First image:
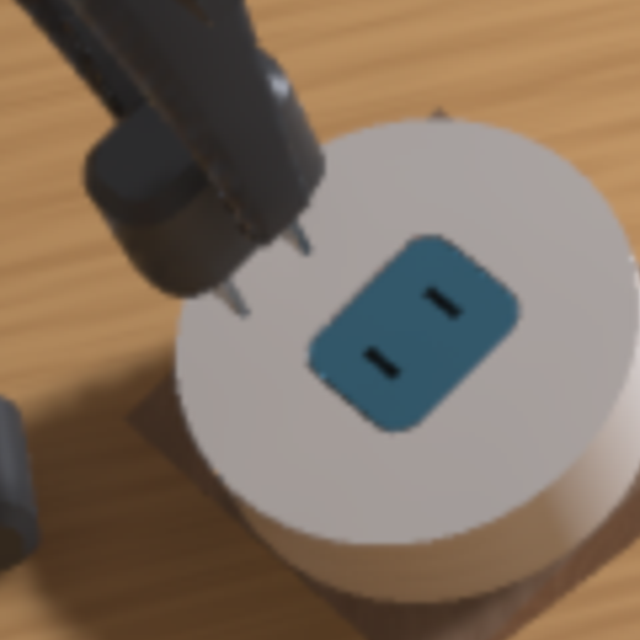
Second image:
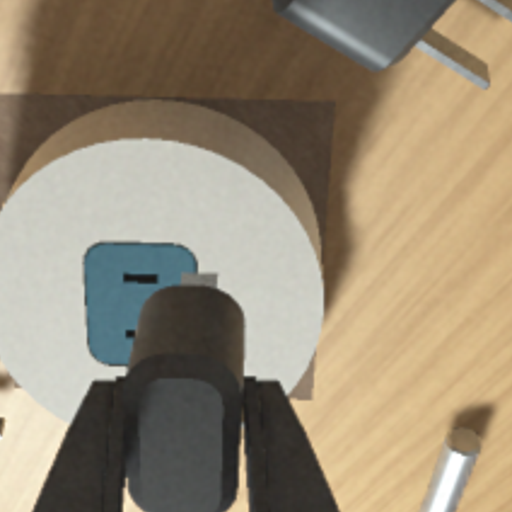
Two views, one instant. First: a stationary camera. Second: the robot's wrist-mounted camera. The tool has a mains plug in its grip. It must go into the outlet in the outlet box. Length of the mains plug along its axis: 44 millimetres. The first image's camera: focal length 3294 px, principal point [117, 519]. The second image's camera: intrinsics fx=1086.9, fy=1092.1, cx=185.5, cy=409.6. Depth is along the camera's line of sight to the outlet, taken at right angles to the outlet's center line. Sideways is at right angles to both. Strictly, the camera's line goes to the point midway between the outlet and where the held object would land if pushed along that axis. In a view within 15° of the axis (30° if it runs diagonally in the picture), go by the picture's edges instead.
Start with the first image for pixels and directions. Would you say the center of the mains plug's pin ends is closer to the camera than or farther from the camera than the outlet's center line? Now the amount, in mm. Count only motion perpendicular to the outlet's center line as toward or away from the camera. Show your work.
The first image: tip at [264, 274], outlet at [412, 332]
The second image: tip at [199, 307], outlet at [141, 307]
Let g be the gap along the axis, d the offset away from the first image's camera, and s the offset to the right in the first image
s ≈ -14.9 mm
In the first image it looks 16.8 mm out along the axis: 0.49 g + 0.87 d + 0.03 s = 16.8
In the second image it looks 10.3 mm across the axis (right is positive): 0.99 d - 0.12 s = 10.3
Solving: g = 19.9 mm, d = 8.6 mm
Answer: Farther, 8.6 mm

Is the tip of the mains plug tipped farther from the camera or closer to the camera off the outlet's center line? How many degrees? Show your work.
If it were straight, the mains plug would be seen about 31° from end-on
It's seen about 31° from end-on
Its tail end leans 31 - 31 = 0°
Answer: 0 degrees

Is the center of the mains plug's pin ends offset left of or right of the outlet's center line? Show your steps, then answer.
Tip at [264, 274], outlet at [412, 332]
Gap along the axis ≈ 20.0 mm
Pushed straight in, it lands at [298, 335]
Its miss has a component of 101.5 px left
Scale that way ≈ 6.82 px/mm
Offset = 101.5 / 6.82 = 14.9 mm
Answer: Left
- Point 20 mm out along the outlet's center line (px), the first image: [381, 270]
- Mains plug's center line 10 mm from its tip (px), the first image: [246, 241]
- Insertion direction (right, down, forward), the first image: [0.29, 0.39, 0.87]
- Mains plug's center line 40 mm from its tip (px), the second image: [182, 436]
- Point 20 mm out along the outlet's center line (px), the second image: [129, 358]
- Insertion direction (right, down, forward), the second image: [0.07, -0.56, 0.83]
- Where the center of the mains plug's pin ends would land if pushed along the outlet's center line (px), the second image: [206, 258]

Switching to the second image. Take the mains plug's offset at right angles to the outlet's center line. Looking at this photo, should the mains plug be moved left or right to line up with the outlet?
It should be moved left.

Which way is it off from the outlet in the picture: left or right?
Right

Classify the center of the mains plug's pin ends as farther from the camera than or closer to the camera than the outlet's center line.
Closer

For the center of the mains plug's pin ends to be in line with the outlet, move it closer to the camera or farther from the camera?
Farther
